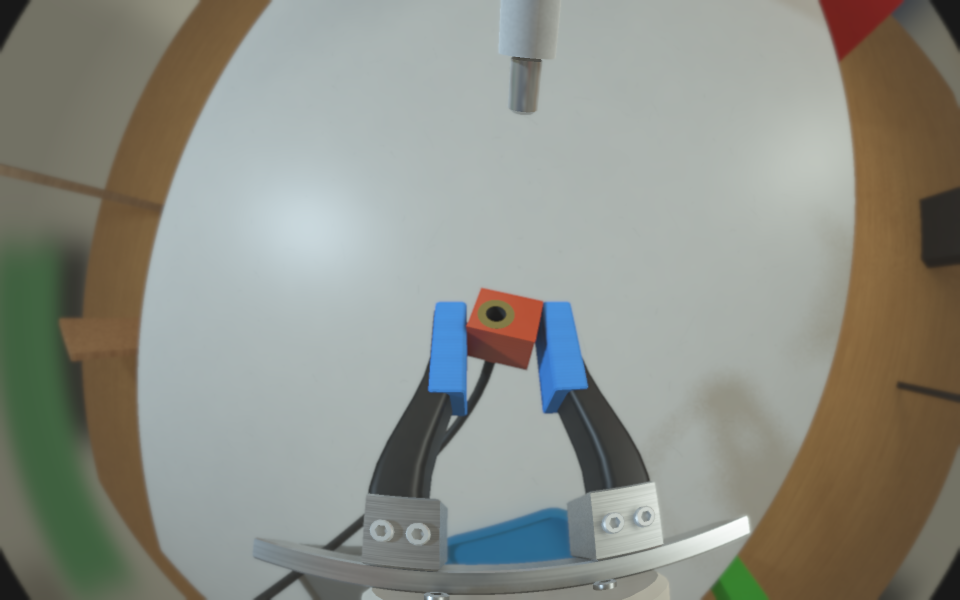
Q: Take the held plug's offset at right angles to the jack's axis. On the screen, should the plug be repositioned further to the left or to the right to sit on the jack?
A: It should be repositioned further to the left.
